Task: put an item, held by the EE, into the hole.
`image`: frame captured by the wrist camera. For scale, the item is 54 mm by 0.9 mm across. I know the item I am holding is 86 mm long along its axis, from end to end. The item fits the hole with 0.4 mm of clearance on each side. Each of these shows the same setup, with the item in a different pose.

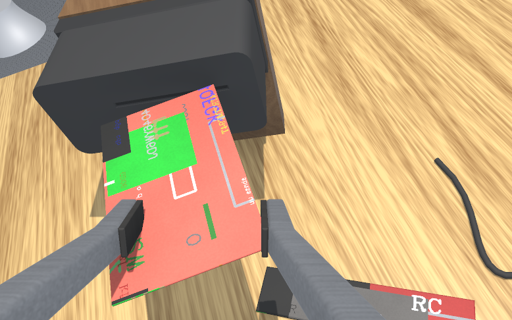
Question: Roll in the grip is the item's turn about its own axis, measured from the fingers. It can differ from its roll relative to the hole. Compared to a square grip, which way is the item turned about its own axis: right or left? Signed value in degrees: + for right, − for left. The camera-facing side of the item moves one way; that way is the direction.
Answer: -13

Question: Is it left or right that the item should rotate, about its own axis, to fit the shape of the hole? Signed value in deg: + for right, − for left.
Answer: 1

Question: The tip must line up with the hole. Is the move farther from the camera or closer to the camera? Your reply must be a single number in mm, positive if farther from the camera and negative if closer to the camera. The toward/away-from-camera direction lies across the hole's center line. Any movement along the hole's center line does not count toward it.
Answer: 0
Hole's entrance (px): [170, 96]
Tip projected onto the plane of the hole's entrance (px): [159, 93]

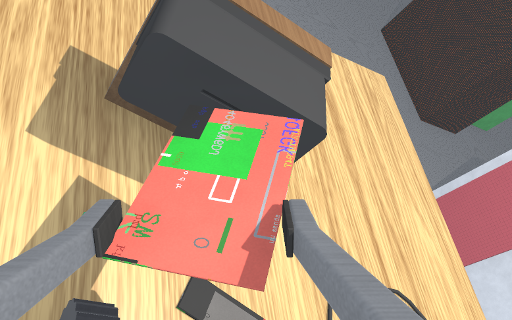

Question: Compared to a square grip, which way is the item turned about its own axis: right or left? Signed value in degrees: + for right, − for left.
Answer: -1

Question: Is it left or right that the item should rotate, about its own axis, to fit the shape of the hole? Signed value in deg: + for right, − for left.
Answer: 36

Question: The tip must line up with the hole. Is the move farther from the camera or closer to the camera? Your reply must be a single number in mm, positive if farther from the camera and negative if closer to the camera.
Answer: 18
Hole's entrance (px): [248, 116]
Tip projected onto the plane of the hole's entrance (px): [248, 89]
